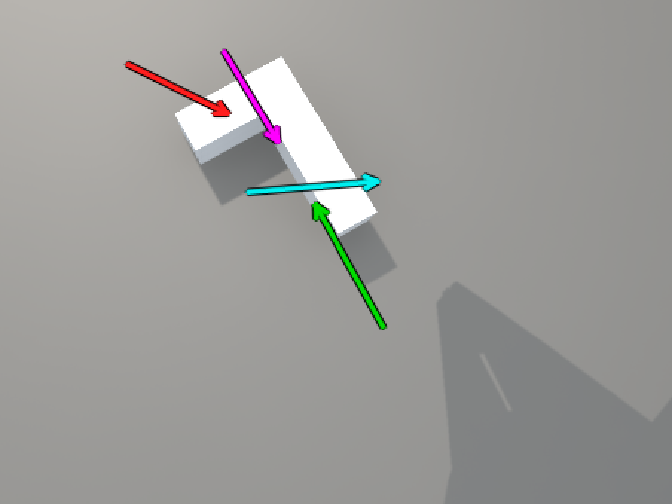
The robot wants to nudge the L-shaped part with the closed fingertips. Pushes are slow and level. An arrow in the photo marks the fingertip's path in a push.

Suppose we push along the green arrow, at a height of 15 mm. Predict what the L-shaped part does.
It slides along with almost no turn.
